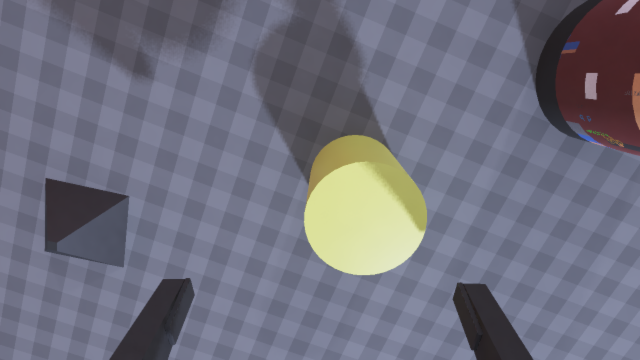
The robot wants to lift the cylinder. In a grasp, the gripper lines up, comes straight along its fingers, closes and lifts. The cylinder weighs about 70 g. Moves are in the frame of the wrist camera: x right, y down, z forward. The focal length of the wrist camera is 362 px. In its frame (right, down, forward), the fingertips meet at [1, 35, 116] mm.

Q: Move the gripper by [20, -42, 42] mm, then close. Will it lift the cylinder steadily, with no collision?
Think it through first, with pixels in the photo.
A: Open fingertips: [272, 162] and [464, 165]
Their height above the table: 18 mm
Way in: clear.
The fingers overlap it by 37 mm from their tips.
Width at the pads: 42 mm
Once gripped, the pads press on it about 15° from head-on.
Weight: about 70 g
Center of mass: [358, 196]
The pads can hold that.
Answer: Yes.
